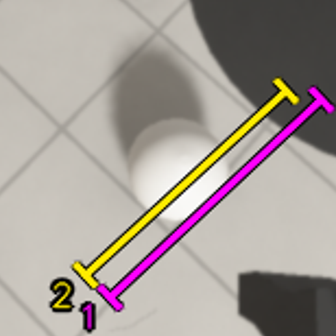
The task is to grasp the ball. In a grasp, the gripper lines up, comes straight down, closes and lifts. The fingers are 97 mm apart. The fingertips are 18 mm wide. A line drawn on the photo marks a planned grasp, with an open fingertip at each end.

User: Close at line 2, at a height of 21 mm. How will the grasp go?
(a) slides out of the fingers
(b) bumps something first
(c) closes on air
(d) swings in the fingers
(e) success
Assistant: e
